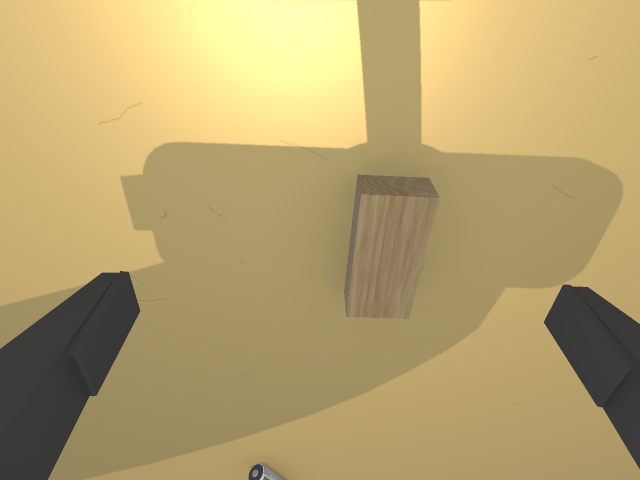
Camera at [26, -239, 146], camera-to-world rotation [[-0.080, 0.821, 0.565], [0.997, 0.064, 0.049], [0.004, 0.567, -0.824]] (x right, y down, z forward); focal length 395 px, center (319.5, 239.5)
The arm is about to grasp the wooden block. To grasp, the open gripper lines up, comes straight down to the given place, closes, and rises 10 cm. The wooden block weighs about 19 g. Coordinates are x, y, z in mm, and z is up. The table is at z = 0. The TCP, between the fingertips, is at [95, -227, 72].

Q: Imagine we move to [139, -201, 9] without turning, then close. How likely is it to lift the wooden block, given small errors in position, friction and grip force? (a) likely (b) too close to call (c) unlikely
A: a

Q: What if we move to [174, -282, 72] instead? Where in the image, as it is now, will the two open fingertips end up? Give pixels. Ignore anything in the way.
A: [19, 448] and [315, 454]
